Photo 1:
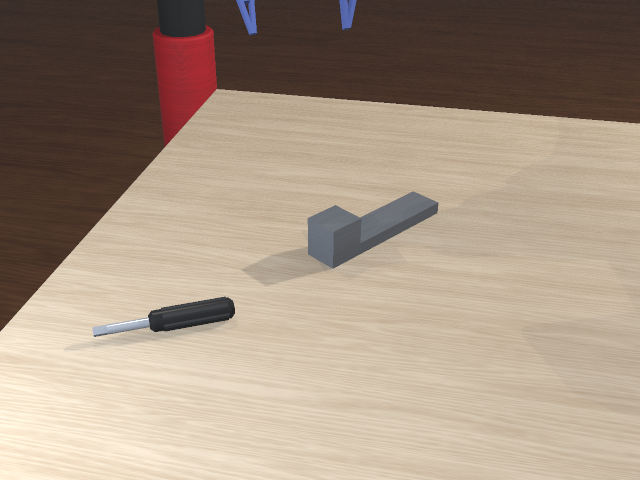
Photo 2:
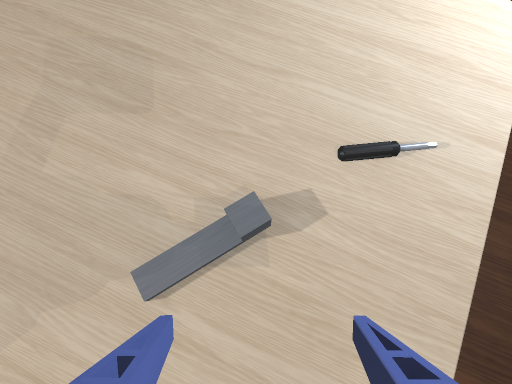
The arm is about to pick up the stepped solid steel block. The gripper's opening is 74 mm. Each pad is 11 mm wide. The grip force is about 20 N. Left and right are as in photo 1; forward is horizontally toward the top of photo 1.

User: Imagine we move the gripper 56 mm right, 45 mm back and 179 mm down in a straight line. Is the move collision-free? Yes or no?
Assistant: No
